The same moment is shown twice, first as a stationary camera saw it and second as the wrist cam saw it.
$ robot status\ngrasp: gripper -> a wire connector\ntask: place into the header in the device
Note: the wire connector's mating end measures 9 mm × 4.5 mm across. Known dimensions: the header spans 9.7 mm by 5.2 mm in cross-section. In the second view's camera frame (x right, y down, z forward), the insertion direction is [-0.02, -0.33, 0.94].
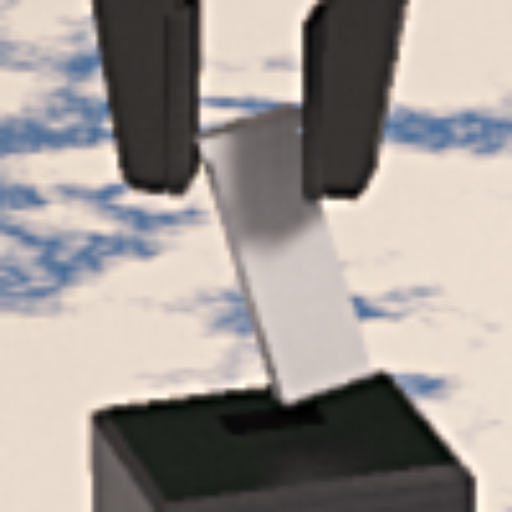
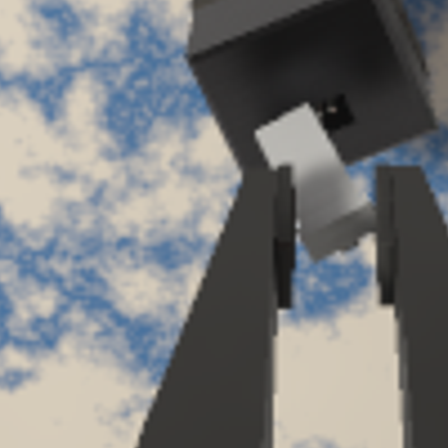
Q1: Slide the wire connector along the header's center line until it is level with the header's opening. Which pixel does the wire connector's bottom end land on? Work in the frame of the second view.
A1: [286, 117]
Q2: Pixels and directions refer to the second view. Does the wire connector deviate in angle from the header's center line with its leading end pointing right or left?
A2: Left
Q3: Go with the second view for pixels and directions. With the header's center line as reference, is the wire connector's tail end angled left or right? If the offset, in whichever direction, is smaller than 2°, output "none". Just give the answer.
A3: Right
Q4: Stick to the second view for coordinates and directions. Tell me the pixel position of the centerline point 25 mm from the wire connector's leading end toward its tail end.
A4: [338, 226]
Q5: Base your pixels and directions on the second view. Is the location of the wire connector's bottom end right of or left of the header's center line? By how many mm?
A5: Left, 5 mm
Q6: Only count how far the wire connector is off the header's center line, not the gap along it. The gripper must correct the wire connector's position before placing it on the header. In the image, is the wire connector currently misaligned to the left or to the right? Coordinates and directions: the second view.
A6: To the left
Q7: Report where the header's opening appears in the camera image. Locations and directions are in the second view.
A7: [320, 119]
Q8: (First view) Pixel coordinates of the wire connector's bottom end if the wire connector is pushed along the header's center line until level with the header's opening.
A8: [325, 422]
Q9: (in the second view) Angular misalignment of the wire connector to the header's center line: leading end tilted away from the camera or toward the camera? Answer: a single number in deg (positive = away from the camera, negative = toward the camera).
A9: -9
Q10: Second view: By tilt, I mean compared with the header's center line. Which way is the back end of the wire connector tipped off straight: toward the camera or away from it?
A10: The back end is tipped away from the camera.
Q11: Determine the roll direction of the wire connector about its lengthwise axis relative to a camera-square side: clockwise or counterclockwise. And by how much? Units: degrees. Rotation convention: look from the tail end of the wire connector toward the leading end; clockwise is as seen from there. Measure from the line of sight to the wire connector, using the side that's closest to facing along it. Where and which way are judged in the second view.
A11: 0°
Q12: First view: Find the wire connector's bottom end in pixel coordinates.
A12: [324, 387]
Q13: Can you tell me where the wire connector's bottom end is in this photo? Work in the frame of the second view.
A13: [286, 127]
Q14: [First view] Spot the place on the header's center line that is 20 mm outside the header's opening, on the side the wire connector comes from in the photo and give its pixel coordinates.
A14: [266, 221]
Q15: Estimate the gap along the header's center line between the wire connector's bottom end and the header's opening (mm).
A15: 4 mm
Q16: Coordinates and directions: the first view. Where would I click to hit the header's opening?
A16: [272, 419]
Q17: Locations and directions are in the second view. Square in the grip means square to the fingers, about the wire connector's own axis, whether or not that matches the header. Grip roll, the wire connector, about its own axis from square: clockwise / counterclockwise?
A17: Counterclockwise
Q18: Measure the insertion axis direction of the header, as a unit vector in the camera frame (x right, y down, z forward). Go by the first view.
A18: [0.04, 0.97, 0.25]
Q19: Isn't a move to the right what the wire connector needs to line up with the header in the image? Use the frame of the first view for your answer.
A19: No
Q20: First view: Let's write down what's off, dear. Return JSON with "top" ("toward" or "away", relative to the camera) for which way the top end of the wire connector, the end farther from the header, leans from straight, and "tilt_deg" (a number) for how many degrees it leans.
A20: {"top": "away", "tilt_deg": 11}
